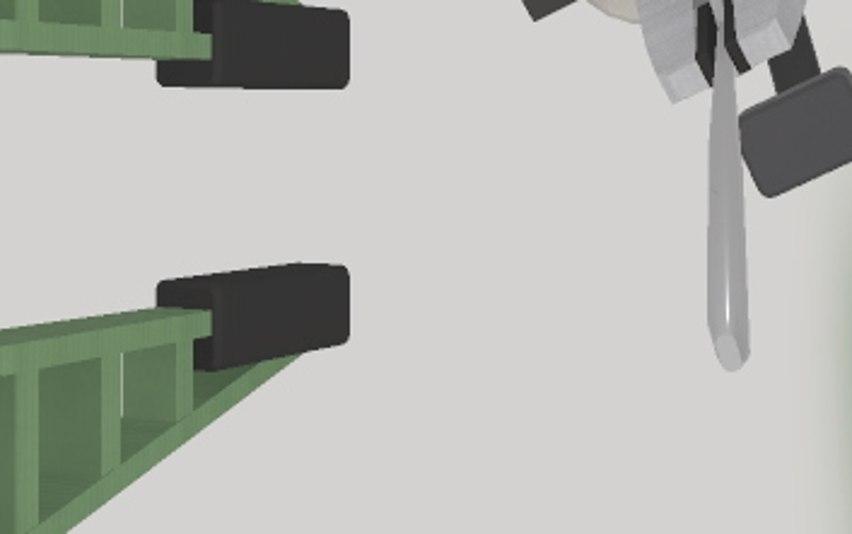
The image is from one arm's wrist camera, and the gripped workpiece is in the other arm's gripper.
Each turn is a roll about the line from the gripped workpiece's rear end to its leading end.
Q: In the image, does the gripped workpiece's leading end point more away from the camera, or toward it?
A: Toward

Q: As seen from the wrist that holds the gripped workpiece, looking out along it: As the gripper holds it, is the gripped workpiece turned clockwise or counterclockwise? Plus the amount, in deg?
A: Counterclockwise, 12°

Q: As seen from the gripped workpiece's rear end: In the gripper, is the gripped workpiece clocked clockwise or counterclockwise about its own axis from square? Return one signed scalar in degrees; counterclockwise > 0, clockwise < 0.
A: 12
